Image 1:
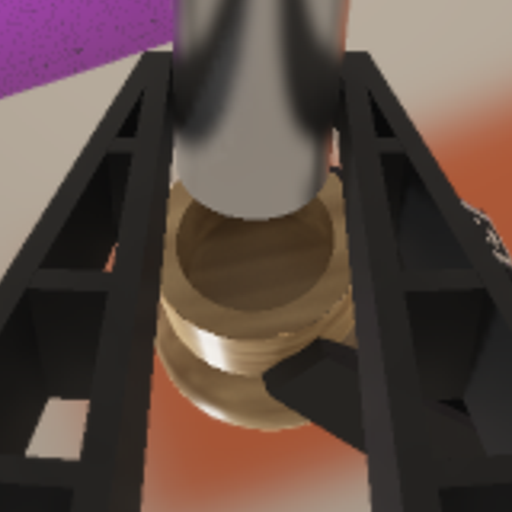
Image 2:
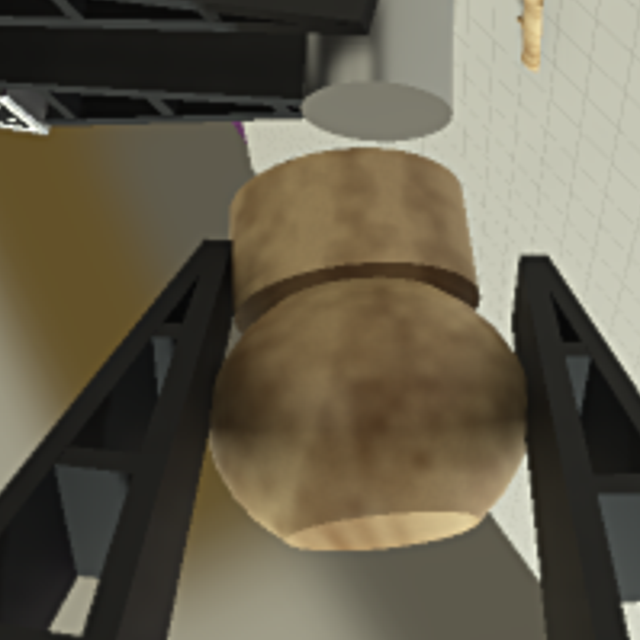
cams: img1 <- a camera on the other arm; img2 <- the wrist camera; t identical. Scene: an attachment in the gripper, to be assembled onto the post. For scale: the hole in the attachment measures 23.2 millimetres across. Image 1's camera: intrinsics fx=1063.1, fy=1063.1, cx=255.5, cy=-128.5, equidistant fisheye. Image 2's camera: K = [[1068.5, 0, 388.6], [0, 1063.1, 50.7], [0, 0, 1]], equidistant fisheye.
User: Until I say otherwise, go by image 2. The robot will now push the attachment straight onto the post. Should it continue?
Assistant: Not yet. Tilt the attachment's tail end 8° to the left and 10° further from the camera, pivoting on its leading end. Shift the attachment 3.5 mm to the right. Then push it straight on.
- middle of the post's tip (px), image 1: (252, 158)
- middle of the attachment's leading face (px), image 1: (254, 239)
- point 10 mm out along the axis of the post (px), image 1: (250, 203)
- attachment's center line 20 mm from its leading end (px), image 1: (265, 292)
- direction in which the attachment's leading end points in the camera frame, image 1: [-0.08, -0.71, -0.69]
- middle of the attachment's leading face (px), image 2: (346, 207)
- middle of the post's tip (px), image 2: (376, 113)
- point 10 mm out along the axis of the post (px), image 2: (373, 179)
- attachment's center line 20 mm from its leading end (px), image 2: (361, 342)
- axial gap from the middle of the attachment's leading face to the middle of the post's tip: 14.1 mm
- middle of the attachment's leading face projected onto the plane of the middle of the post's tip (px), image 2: (352, 112)
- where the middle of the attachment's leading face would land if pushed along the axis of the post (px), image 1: (258, 177)
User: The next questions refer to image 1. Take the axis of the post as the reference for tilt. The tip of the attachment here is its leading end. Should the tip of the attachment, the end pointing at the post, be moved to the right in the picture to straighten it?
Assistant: Yes
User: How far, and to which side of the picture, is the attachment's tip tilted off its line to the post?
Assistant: 6° to the left
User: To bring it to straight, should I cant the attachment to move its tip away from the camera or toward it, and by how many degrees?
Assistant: Tip away from the camera, 11°
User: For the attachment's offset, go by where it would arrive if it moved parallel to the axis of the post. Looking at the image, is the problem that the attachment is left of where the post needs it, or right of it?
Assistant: It's right of it.
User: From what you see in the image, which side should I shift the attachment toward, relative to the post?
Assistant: The left
